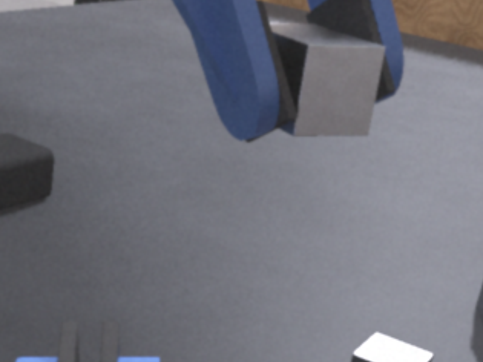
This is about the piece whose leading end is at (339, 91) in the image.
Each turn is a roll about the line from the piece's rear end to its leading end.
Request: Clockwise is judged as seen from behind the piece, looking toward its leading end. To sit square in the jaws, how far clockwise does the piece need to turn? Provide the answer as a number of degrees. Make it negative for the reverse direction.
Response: 14

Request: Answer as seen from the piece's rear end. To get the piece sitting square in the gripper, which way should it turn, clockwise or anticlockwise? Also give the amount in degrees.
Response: clockwise, 14 degrees

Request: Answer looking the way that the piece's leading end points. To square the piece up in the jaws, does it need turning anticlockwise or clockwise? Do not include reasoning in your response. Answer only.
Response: clockwise

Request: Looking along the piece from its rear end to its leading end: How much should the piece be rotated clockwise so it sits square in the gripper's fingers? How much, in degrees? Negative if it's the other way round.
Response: 14
